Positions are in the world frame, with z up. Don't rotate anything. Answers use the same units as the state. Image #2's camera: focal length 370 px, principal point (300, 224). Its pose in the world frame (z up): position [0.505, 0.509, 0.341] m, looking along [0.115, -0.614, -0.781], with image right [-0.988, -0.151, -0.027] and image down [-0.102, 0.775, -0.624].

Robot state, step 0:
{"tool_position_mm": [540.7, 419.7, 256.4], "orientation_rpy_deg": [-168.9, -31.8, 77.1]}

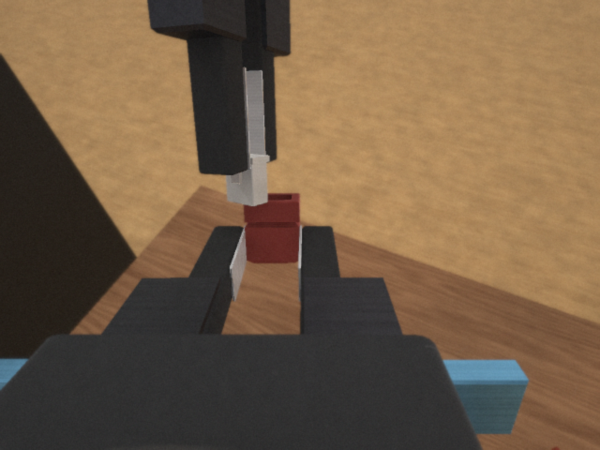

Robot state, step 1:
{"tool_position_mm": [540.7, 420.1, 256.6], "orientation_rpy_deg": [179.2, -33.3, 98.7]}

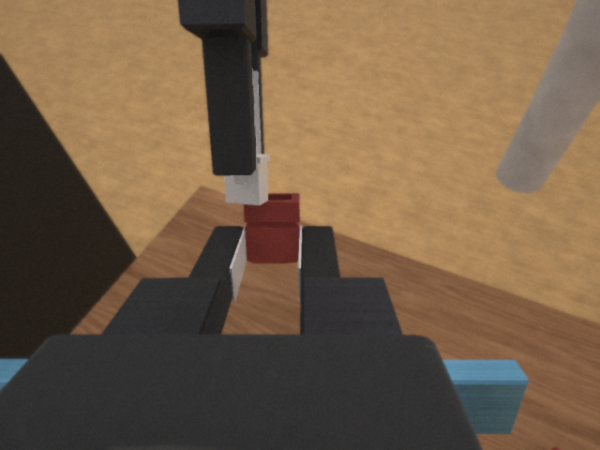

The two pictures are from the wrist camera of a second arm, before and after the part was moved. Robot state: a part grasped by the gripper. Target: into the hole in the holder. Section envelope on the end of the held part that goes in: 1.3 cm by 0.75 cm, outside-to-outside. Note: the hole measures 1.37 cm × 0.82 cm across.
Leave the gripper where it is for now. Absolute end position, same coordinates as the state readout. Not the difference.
[540.7, 420.1, 256.6]
